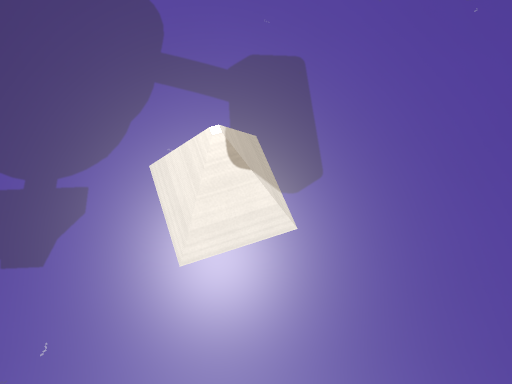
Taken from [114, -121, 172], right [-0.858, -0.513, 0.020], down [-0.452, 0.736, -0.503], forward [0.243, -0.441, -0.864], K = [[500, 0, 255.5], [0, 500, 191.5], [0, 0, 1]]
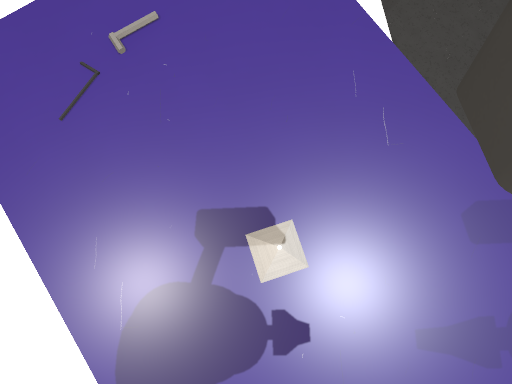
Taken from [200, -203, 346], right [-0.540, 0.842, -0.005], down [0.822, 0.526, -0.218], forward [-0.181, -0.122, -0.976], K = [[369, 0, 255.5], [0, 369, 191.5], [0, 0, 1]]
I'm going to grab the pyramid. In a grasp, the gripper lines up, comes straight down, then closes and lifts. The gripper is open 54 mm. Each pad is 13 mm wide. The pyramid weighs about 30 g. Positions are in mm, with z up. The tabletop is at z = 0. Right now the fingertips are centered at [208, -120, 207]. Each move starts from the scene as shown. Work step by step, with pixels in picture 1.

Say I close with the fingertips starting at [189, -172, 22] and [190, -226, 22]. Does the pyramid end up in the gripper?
Open fingertips: [134, 202] and [219, 98]
Their height above the table: 22 mm
Way in: clear.
The fingers overlap it by 10 mm from their tips.
They meet a corner or a slope.
That's too steep for friction to hold.
Answer: No.

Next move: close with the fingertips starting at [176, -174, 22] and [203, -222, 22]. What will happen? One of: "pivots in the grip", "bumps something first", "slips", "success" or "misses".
Open fingertips: [168, 216] and [184, 93]
Their height above the table: 22 mm
Way in: clear.
The fingers overlap it by 10 mm from their tips.
They meet a corner or a slope.
That's too steep for friction to hold.
Answer: slips
